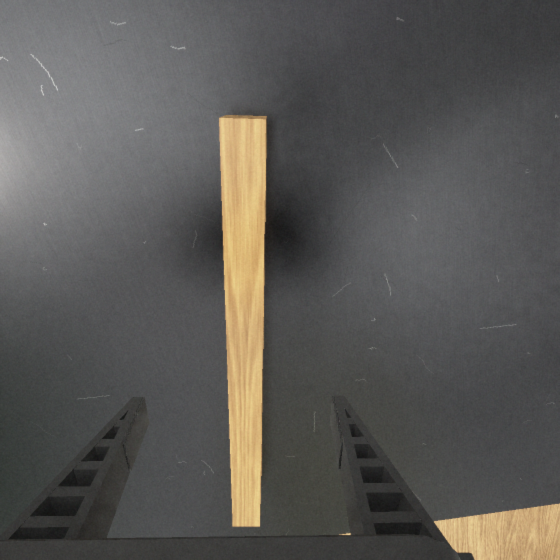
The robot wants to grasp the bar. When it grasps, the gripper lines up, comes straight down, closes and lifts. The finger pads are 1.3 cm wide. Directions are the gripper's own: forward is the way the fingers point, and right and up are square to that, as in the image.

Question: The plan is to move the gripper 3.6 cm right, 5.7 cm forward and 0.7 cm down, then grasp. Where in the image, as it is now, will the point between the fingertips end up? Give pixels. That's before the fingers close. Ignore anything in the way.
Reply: [315, 340]

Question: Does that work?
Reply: No
